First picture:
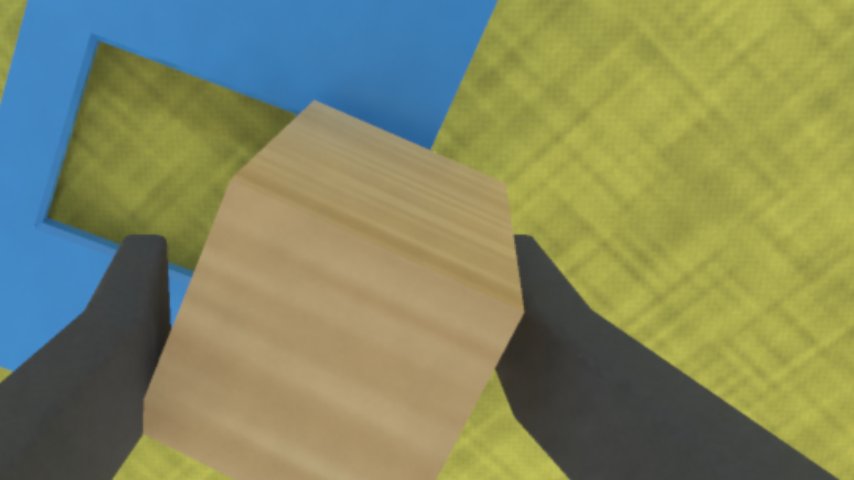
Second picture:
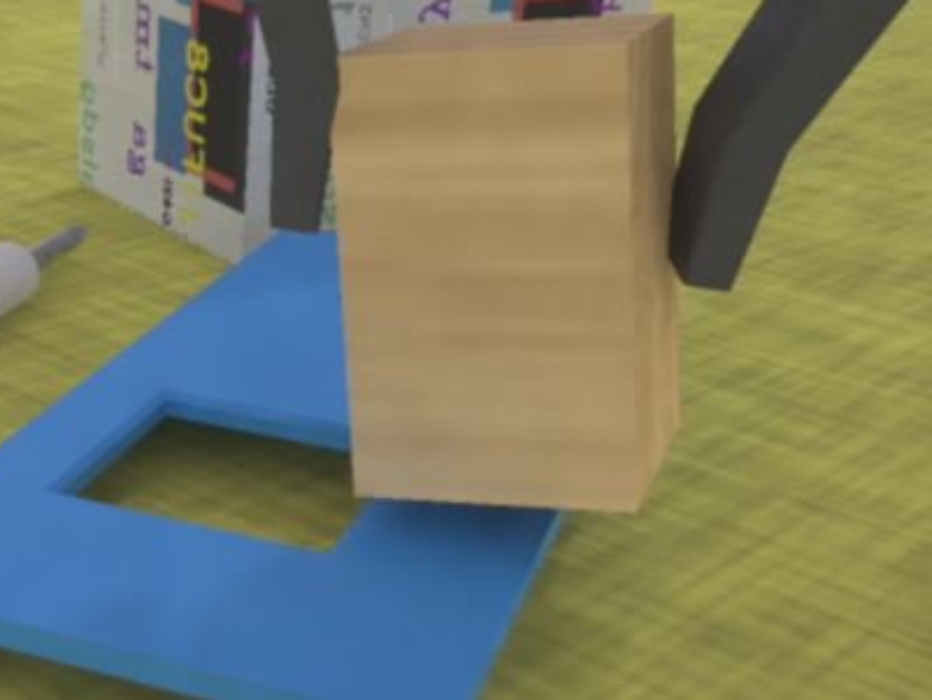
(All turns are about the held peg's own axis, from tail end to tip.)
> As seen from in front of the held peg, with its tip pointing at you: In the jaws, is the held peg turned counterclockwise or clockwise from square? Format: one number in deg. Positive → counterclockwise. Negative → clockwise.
22
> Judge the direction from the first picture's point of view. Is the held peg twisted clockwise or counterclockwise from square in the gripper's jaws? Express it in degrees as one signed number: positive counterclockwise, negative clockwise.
-22
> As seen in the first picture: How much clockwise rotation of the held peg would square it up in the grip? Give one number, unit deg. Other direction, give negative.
-22
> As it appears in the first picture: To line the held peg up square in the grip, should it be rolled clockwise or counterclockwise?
Counterclockwise
